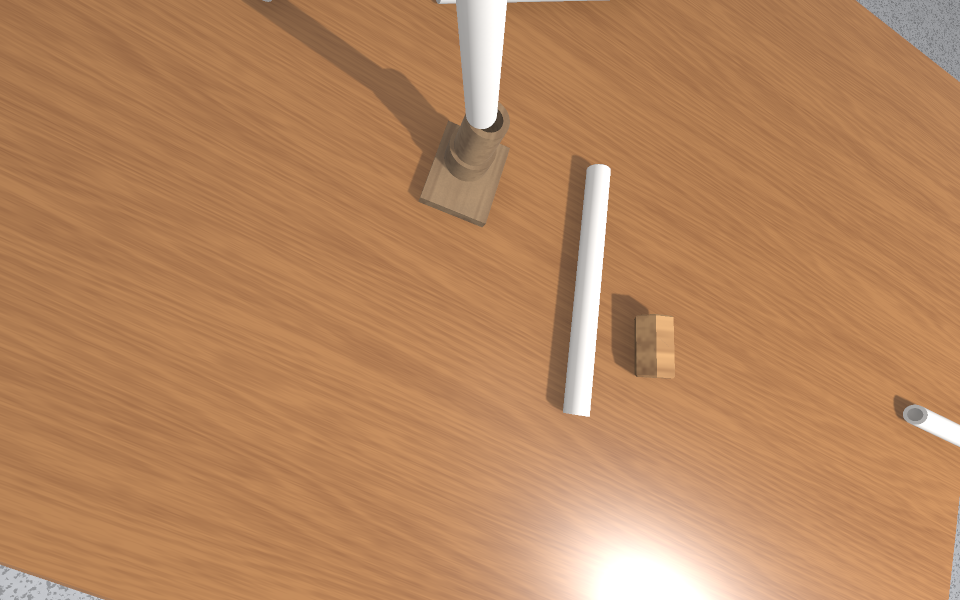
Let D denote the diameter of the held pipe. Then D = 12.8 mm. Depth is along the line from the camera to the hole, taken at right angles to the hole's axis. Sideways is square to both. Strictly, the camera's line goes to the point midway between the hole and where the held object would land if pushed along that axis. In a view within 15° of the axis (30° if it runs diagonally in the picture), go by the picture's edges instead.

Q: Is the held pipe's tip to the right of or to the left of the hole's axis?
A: left
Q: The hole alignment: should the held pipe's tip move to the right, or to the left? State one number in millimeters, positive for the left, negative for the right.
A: -3
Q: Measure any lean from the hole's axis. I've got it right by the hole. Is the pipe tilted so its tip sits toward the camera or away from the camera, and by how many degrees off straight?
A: Tip away from the camera, 15.9°
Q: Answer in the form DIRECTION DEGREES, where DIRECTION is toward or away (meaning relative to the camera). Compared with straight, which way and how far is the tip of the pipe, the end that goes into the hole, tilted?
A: away 15.9
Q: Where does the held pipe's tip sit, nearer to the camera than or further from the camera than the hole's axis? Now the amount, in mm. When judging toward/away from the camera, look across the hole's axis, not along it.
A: 2 mm nearer
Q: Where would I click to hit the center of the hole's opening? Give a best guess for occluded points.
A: [488, 118]
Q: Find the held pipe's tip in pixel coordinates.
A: [481, 113]
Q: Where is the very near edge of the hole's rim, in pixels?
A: [482, 130]
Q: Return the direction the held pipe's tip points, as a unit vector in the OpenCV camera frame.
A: [0.00, 0.00, 1.00]
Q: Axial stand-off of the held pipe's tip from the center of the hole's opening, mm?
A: 3 mm
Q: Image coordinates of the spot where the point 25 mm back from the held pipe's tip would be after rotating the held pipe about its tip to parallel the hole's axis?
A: [500, 74]
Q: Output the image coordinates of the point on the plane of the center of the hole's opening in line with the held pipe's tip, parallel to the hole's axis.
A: [479, 117]
